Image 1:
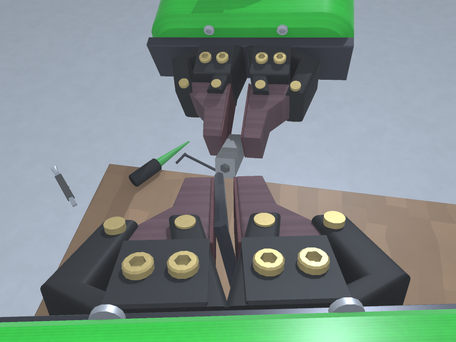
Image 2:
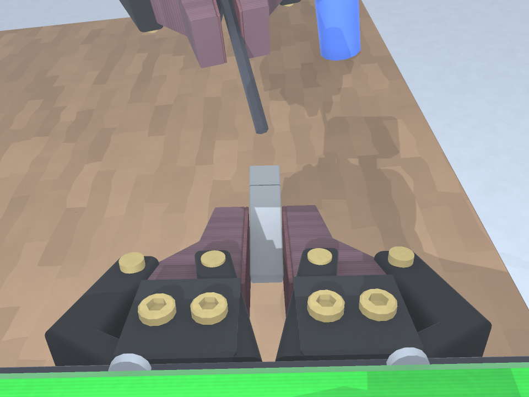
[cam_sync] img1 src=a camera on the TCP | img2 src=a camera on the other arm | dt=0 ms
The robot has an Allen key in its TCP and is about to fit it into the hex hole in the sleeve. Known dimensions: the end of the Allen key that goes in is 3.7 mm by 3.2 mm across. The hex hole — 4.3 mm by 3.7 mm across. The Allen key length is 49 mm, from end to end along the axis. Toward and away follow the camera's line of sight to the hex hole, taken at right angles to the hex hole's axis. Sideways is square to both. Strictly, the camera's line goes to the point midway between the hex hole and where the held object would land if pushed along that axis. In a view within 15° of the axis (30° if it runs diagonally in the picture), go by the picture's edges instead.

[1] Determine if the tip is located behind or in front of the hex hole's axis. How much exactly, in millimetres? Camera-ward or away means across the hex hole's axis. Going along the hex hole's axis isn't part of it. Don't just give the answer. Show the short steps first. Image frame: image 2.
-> Image 2: tip at [262, 131], hex hole at [264, 172]
Image 1: tip at [219, 176], hex hole at [225, 168]
Let g be the gap along the axis, d the offset away from image 2's camera, and s the offset to the right in image 2
s ≈ -0.3 mm
In image 2 it looks 11.2 mm out along the axis: 0.9 g - 0.43 d = 11.2
In image 1 it looks 3.6 mm out along the axis: 0.46 g + 0.8 d + 0.38 s = 3.6
Solving: g = 11.5 mm, d = -2.0 mm
Final answer: 2.0 mm in front
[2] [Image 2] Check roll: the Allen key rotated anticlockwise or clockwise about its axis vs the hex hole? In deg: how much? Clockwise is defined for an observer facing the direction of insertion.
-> Unclear from this view: somewhere between 8 deg clockwise and 20 deg anticlockwise. I'd look again from closer, or from another side.
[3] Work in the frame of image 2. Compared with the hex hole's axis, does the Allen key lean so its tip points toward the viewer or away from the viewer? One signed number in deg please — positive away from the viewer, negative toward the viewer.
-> +10
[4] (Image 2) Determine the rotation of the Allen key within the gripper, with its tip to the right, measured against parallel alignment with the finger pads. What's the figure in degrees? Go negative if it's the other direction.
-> +1
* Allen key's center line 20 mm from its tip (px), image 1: [220, 194]
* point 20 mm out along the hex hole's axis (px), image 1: [213, 191]
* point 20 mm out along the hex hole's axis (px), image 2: [263, 109]
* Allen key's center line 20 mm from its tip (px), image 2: [244, 67]
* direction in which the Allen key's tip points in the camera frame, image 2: [0.25, 0.94, -0.21]
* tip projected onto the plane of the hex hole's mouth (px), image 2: [263, 169]
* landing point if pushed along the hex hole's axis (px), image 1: [225, 163]
